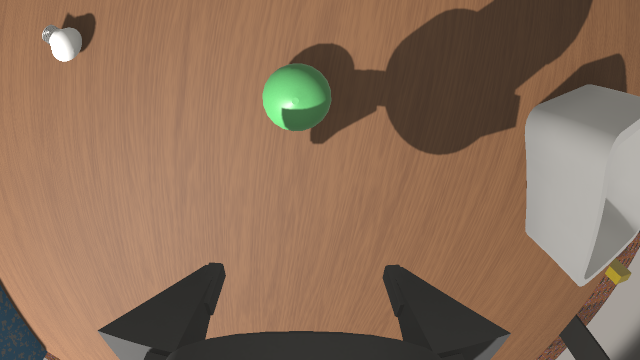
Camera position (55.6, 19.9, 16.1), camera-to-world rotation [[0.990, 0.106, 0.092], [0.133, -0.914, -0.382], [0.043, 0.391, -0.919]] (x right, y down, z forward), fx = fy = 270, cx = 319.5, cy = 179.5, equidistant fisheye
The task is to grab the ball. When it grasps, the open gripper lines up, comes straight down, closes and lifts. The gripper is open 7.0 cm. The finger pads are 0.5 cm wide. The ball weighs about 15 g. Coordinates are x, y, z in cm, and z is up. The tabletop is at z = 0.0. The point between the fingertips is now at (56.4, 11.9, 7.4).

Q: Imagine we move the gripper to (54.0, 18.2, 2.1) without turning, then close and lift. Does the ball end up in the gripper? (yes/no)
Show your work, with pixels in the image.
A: Open fingertips: (208, 103) and (339, 103)
Their height above the table: 2.1 cm
Way in: clear.
The fingers overlap it by 1.5 cm from their tips.
Width at the pads: 3.4 cm
Once gripped, the pads press on it about 10° from head-on.
Weight: about 15 g
Center of mass: (296, 97), 0.2 cm horizontally from the middle of where it's gripped
The pads can hold that.
Answer: yes
